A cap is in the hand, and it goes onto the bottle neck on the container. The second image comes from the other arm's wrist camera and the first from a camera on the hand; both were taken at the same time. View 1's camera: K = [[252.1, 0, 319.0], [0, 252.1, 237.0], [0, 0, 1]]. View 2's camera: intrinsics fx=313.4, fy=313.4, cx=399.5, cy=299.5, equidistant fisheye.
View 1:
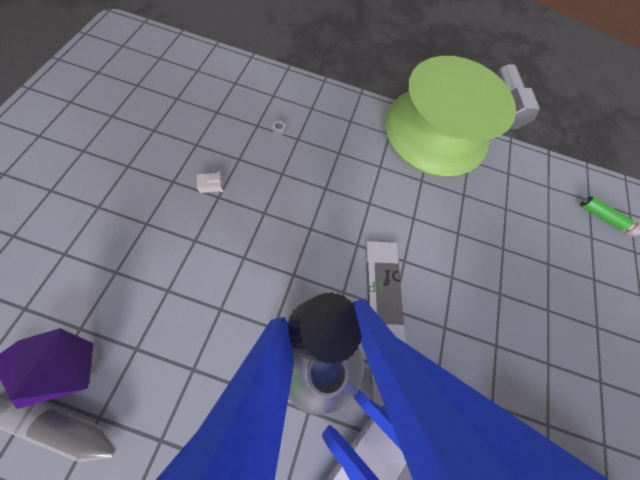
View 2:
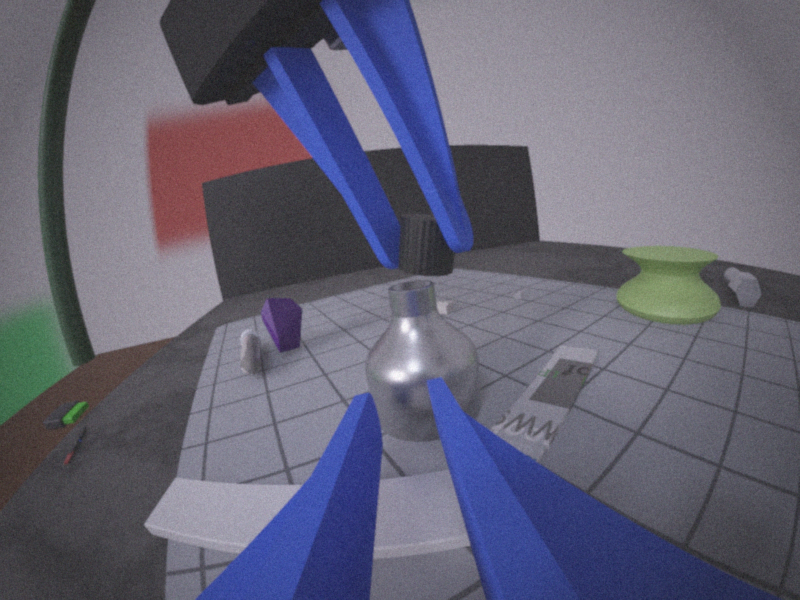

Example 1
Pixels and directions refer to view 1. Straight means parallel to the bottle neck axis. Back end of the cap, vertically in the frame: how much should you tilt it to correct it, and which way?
3°, down
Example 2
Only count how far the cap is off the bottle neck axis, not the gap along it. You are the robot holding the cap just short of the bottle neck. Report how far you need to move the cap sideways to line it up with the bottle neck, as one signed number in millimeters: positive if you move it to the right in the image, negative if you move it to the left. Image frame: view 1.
+6 mm
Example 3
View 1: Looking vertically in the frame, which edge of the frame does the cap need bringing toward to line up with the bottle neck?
The bottom edge
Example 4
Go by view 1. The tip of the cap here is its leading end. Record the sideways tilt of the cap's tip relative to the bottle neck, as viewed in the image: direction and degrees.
Left, 13°
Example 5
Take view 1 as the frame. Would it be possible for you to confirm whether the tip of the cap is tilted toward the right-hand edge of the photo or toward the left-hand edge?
It is tilted toward the left-hand edge.
